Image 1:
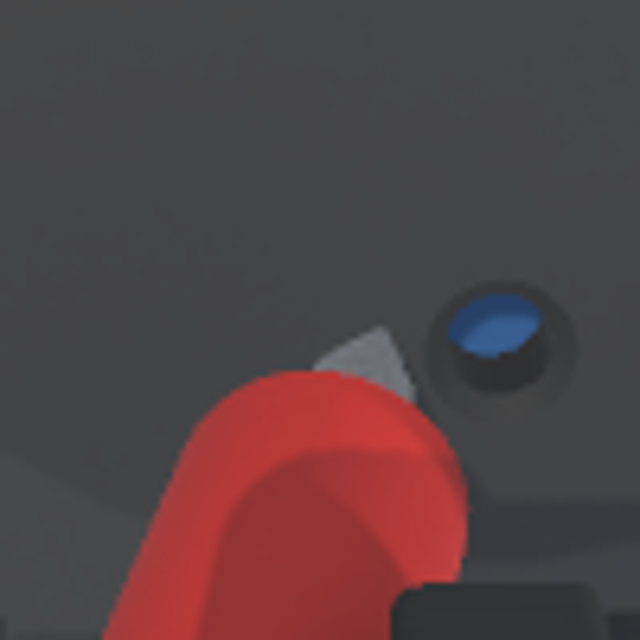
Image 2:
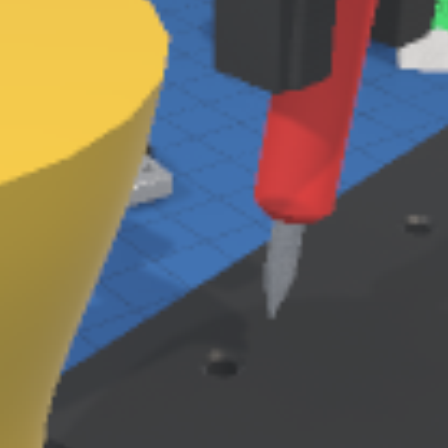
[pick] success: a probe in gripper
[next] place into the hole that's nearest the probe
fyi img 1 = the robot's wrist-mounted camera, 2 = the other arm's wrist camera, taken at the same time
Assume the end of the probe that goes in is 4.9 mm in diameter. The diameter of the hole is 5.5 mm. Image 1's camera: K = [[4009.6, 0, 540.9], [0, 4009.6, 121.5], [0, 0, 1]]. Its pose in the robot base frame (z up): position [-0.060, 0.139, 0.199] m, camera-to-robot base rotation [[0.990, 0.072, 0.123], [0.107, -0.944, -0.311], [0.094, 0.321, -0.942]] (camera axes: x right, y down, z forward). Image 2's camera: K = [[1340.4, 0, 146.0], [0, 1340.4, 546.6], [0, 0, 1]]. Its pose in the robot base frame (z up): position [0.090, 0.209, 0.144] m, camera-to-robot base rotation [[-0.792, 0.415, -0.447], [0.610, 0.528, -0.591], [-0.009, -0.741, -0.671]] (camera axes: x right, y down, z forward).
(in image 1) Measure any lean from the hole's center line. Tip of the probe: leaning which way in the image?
Right

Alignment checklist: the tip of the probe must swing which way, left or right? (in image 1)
left

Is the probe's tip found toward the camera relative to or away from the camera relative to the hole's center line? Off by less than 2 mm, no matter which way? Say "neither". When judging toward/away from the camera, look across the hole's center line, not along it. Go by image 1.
toward

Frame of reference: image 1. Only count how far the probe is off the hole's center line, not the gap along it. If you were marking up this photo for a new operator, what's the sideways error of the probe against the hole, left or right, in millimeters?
Left, 5.7 mm

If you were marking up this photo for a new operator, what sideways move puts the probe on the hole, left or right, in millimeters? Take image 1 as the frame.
Right, 5.7 mm
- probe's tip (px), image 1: [380, 335]
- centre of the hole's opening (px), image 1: [501, 353]
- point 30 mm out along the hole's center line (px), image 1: [559, 613]
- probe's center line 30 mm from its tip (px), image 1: [286, 608]
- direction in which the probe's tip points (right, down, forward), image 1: [0.09, -0.32, 0.94]
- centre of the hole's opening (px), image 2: [222, 363]
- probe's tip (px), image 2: [270, 317]
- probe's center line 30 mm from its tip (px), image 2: [304, 140]
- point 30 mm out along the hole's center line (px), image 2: [228, 203]
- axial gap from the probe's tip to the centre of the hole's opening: 8.4 mm
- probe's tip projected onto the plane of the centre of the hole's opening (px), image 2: [268, 358]
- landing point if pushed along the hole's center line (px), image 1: [370, 272]
